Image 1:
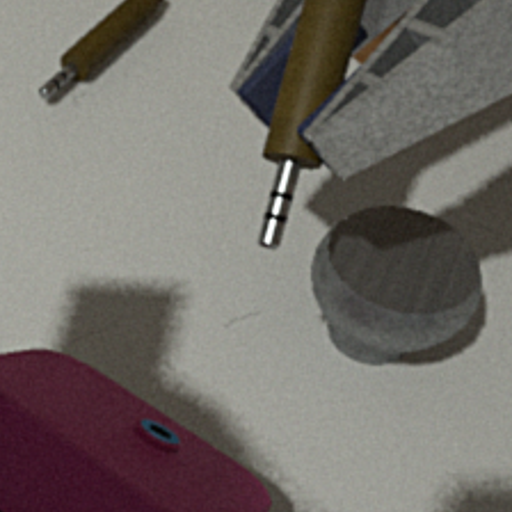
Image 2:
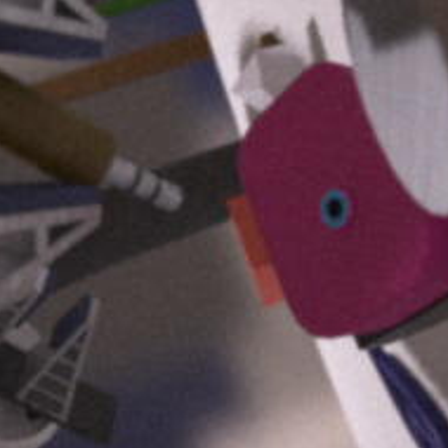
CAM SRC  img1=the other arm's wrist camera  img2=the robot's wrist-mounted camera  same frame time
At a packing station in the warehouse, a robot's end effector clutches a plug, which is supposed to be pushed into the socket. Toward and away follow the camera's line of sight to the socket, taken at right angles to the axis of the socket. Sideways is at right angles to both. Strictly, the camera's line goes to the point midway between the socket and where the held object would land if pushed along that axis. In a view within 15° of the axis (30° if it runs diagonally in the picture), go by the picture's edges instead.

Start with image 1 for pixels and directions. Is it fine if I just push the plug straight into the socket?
No. Tilt the plug's rear end 14° to the right and 13° nearer to the camera, pivoting on its tip. Shift the plug 0.6 mm to the left and 0.6 mm nearer to the camera. Then push it straight in.
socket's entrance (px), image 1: (160, 431)
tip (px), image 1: (267, 247)
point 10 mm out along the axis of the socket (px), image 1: (188, 381)
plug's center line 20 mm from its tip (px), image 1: (301, 124)
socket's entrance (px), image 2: (334, 208)
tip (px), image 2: (177, 201)
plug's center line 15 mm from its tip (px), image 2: (91, 159)
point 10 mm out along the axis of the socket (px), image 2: (295, 207)
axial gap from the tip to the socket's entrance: 34.9 mm
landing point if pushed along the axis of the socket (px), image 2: (337, 208)
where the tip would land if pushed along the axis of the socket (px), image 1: (163, 432)
